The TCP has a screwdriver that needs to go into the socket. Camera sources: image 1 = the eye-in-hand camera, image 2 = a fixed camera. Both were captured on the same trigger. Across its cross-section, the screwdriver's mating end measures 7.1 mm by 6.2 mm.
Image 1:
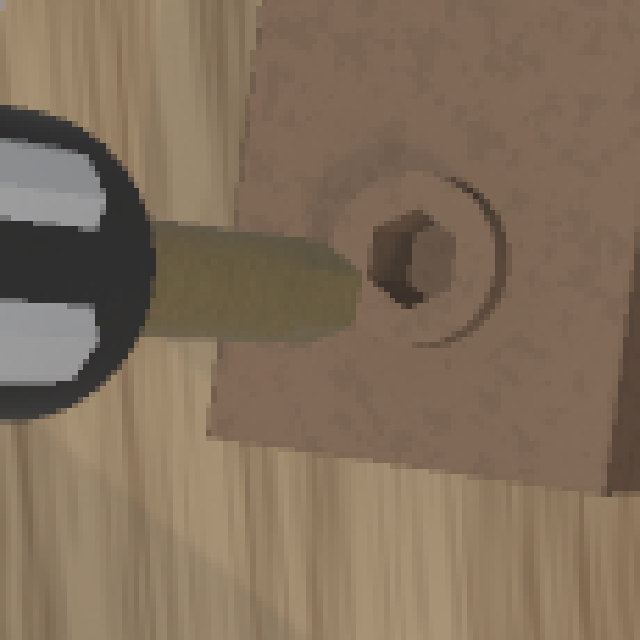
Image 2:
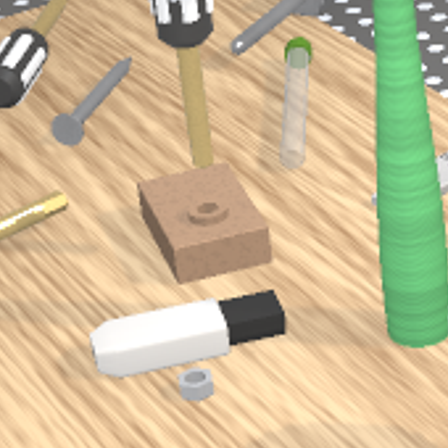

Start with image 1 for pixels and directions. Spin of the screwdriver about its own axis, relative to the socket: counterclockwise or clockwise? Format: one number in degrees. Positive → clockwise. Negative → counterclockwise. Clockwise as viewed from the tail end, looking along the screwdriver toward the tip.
3
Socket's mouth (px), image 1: (412, 258)
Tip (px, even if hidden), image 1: (318, 292)
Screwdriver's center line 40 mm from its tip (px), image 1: (53, 269)
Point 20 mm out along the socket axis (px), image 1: (308, 246)
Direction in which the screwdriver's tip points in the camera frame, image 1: [0.25, 0.00, 0.97]
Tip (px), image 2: (203, 164)
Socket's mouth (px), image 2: (207, 208)
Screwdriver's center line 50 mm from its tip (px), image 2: (183, 18)
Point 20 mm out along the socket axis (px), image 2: (199, 152)
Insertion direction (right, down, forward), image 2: [0.12, 0.86, 0.50]
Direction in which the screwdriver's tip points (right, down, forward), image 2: [0.12, 0.86, 0.50]
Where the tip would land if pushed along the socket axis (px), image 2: (209, 212)
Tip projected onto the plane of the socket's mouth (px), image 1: (407, 300)
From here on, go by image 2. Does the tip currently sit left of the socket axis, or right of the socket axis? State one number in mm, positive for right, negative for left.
0.6
